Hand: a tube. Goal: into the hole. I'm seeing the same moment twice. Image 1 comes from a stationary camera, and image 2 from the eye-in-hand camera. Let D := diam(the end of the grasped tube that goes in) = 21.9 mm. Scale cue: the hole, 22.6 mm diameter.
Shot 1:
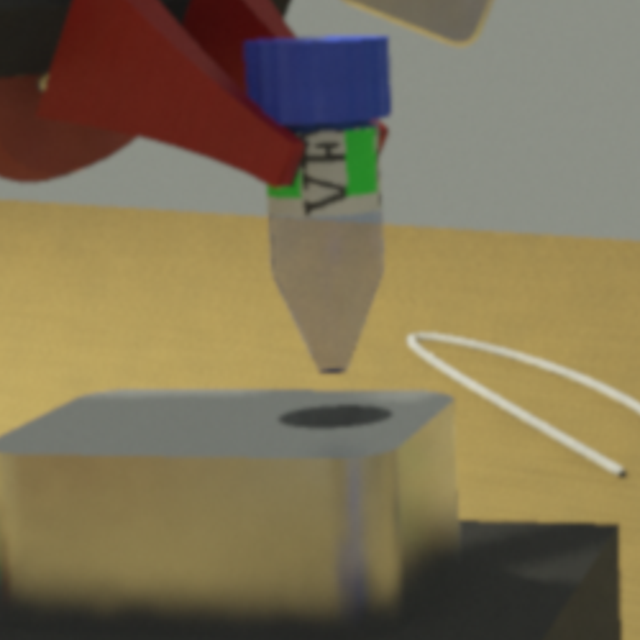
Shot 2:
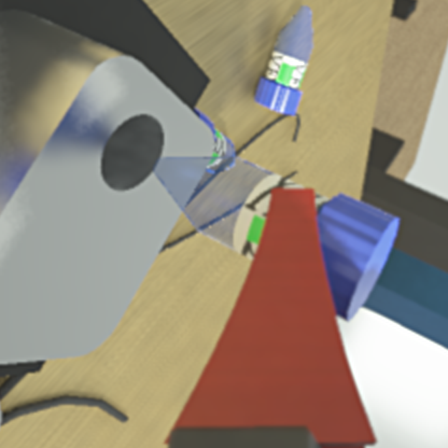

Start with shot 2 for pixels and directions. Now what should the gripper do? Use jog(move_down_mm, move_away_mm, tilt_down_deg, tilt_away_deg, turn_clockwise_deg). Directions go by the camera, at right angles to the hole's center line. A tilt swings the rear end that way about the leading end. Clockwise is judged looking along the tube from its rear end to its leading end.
jog(0.0, 0.0, 0, 0, 0)
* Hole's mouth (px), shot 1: (335,416)
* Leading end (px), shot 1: (333,371)
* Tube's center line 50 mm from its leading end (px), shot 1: (320,112)
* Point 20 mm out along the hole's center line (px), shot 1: (330,315)
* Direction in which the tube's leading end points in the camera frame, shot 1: [0.04, 0.98, 0.20]
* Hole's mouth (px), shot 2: (134,153)
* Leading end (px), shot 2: (160,166)
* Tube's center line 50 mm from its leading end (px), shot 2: (323,245)
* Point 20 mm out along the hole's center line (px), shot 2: (194,182)
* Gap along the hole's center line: 9.0 mm
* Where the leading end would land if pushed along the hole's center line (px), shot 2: (134,153)
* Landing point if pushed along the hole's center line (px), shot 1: (335,416)
